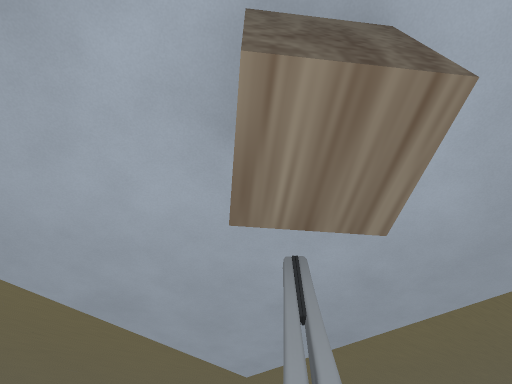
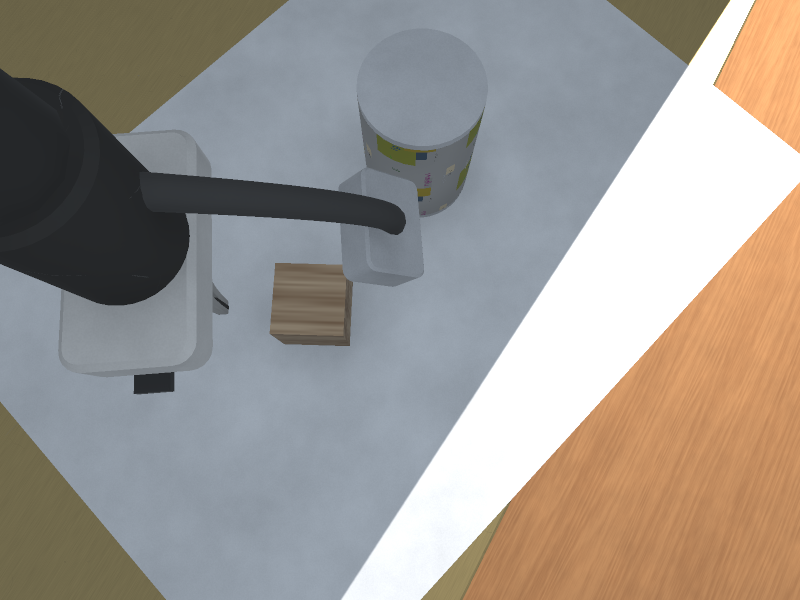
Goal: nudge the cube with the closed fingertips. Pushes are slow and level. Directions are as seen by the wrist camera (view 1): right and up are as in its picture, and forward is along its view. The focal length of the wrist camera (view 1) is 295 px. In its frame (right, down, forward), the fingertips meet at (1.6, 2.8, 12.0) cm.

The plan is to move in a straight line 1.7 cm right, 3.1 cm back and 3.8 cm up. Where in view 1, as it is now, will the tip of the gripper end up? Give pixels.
(363, 159)

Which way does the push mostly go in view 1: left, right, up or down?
up

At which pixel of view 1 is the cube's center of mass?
(315, 120)

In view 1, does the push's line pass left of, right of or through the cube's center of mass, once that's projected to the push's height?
Right of it

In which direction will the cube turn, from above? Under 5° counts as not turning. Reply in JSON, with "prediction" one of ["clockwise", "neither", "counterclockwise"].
{"prediction": "counterclockwise"}
